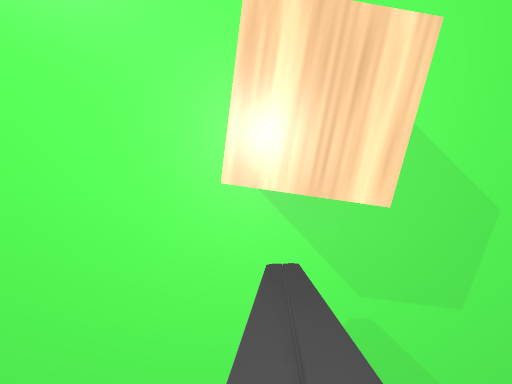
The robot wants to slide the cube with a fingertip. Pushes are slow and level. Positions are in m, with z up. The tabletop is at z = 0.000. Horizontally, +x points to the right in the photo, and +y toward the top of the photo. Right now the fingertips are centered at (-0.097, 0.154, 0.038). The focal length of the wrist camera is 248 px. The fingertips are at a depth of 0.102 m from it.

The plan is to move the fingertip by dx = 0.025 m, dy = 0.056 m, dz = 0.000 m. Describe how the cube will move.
It slides, and turns counterclockwise by about 30° (seen from above).
